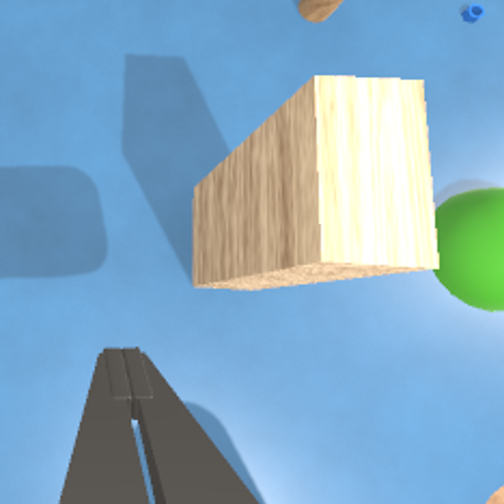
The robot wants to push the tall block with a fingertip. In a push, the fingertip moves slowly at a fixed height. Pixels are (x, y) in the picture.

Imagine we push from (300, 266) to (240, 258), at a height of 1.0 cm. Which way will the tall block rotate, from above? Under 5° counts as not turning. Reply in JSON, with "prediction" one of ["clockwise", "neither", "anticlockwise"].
{"prediction": "clockwise"}
